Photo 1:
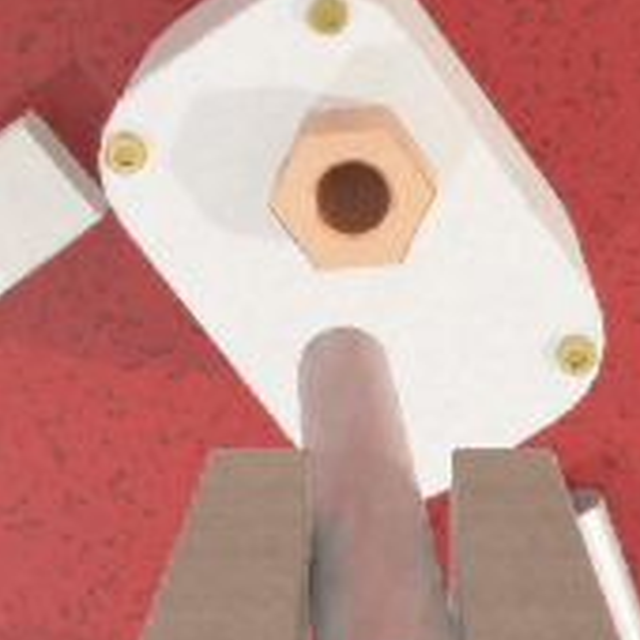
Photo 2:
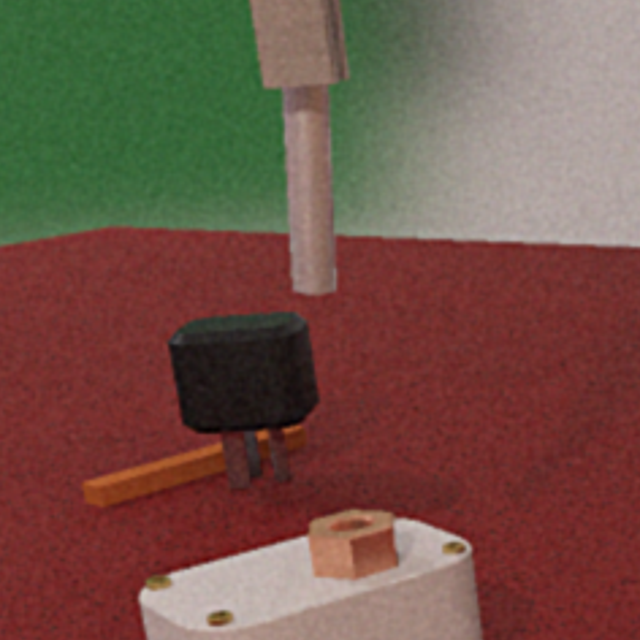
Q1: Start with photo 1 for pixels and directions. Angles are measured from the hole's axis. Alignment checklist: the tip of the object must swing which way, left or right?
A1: right

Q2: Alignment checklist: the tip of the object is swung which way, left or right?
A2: left

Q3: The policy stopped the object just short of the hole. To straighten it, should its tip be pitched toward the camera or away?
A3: Its tip should be pitched toward the camera.
